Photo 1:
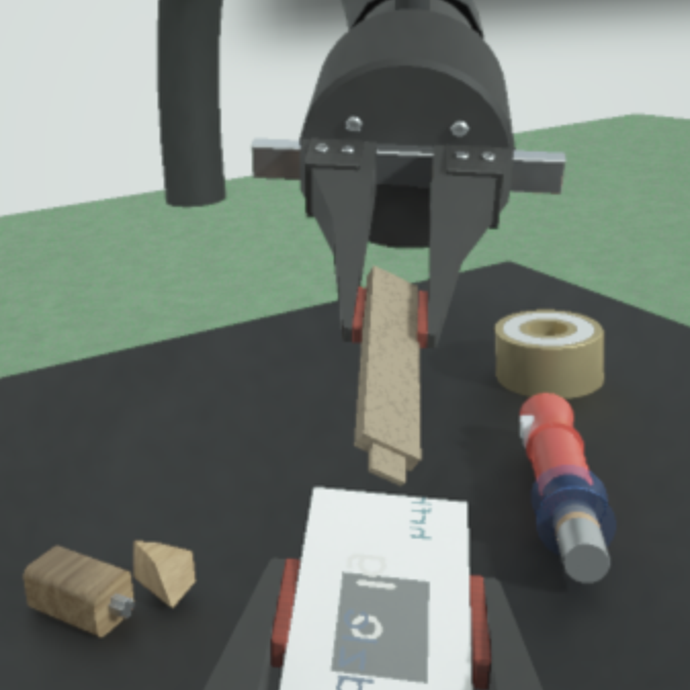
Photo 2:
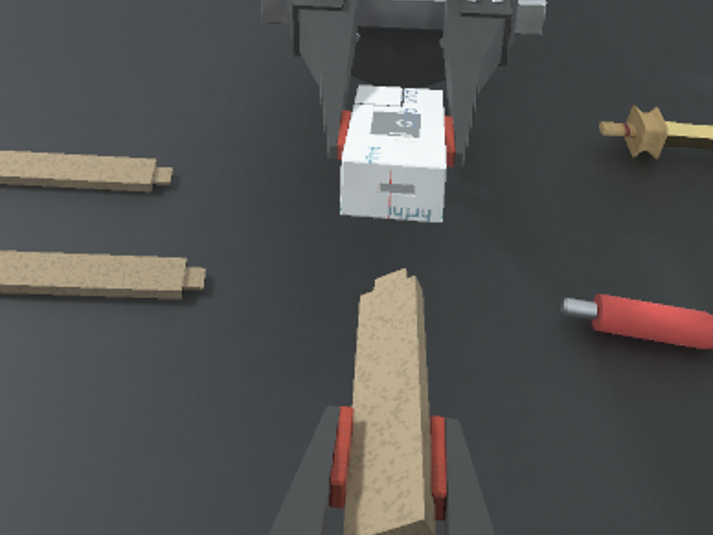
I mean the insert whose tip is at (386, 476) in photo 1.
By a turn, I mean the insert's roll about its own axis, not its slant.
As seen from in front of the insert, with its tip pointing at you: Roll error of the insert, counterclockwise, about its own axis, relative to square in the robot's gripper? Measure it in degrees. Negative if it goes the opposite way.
-27
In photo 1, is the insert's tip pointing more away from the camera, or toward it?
Toward
